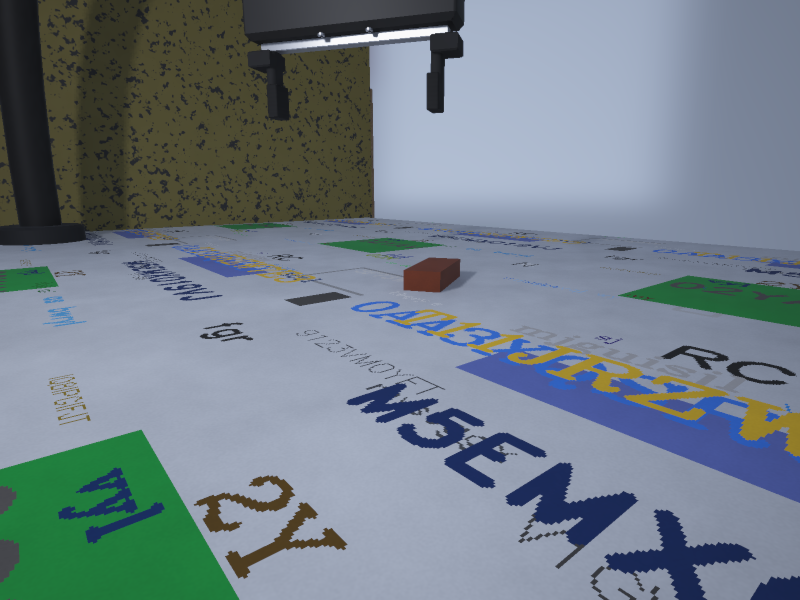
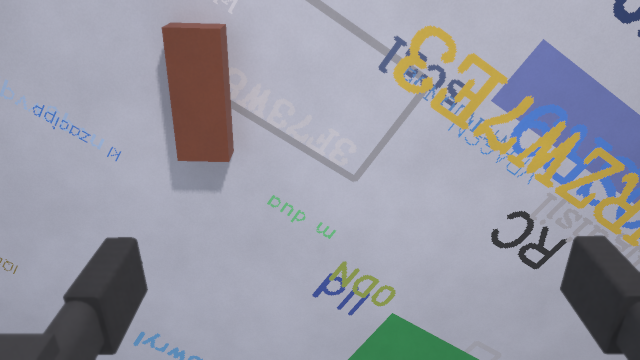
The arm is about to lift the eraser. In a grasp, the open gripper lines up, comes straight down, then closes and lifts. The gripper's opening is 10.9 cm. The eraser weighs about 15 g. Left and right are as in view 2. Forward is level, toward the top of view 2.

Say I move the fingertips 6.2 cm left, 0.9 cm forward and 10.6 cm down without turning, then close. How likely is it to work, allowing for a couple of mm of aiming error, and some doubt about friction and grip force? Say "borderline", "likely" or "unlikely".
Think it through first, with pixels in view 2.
Open fingertips: [81, 105] and [322, 104]
Their height above the table: 0.7 cm
Way in: clear.
The fingers overlap it by 0.6 cm from their tips.
Width at the pads: 2.3 cm
Once gripped, the pads press on it head-on.
Weight: about 15 g
Center of mass: [200, 94], 0.5 cm horizontally from the middle of where it's gripped
The pads can hold that.
Answer: likely
